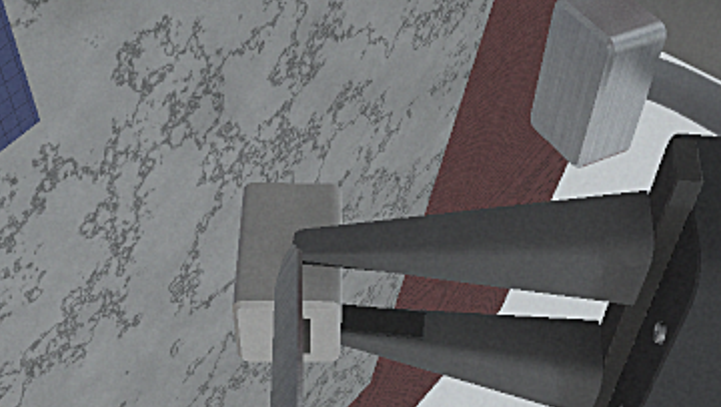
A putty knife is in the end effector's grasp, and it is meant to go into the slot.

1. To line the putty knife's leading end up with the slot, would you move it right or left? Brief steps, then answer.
Tip at (288, 251), slot at (301, 336)
Gap along the axis ≈ 0.8 mm
Pushed straight in, it lands at (288, 249)
Its miss has a component of 15.9 px left
Scale that way ≈ 4.11 px/mm
Offset = 15.9 / 4.11 = 3.9 mm
Answer: Right

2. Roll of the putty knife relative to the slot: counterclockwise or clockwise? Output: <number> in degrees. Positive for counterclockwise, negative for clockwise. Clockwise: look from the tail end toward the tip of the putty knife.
-29

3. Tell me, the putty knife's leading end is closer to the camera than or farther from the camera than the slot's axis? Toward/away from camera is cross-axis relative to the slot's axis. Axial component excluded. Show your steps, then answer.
Tip at (288, 251), slot at (301, 336)
Gap along the axis ≈ 0.8 mm
Pushed straight in, it lands at (288, 249)
Its miss has a component of 86.6 px closer to the camera
Scale that way ≈ 2.73 px/mm
Offset = 86.6 / 2.73 = 31.7 mm
Answer: Closer

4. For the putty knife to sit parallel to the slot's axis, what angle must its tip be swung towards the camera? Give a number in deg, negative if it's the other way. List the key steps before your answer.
If it were straight, the putty knife would be seen about 46° from end-on
It's seen about 29° from end-on
Its tail end leans 46 - 29 = 17° closer to the camera, so its tip points farther from the camera
Answer: 17
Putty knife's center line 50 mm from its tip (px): (286, 382)
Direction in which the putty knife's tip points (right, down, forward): [-0.04, -0.58, 0.82]
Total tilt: 17 degrees
